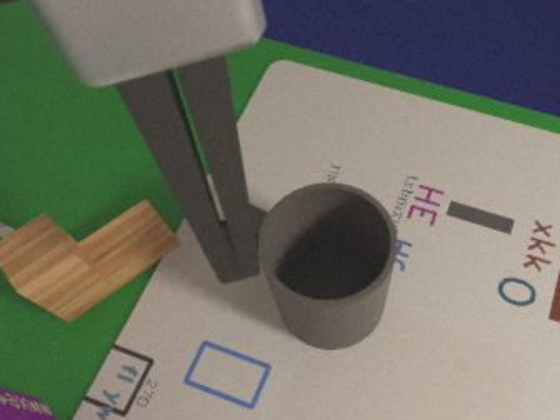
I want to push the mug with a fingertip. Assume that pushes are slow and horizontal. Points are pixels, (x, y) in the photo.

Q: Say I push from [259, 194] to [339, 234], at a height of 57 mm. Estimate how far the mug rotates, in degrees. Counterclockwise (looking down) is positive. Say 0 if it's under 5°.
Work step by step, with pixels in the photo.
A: In the photo, it goes mostly right.
The center of mass is at [321, 272]. Projected to the push's height, it's at [319, 256].
The push's line passes above the center of mass.
Pushing right, above the center of mass, turns it clockwise.
Answer: -32
